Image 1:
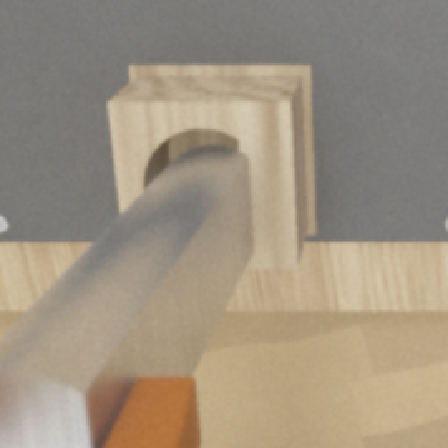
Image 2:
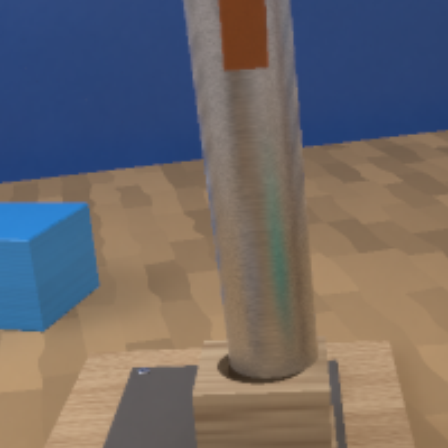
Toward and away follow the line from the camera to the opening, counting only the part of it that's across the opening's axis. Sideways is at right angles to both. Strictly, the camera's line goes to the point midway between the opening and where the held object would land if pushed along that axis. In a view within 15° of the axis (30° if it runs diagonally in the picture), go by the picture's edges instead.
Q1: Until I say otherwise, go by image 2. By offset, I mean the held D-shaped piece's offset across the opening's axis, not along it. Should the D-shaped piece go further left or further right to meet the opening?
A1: left

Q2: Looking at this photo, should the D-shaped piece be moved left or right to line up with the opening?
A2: It should be moved left.

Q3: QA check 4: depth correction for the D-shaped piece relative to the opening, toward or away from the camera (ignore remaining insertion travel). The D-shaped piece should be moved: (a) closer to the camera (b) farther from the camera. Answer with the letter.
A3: a

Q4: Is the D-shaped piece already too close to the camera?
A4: No

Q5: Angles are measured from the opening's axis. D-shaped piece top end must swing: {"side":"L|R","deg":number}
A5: {"side":"R","deg":2.7}

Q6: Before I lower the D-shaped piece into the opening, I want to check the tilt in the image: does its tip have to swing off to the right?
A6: No

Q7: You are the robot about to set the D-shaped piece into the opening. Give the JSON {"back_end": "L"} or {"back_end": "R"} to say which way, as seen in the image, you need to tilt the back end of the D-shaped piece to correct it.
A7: {"back_end": "R"}

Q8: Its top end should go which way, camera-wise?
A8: Away from the camera.

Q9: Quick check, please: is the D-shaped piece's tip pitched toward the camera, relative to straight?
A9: No
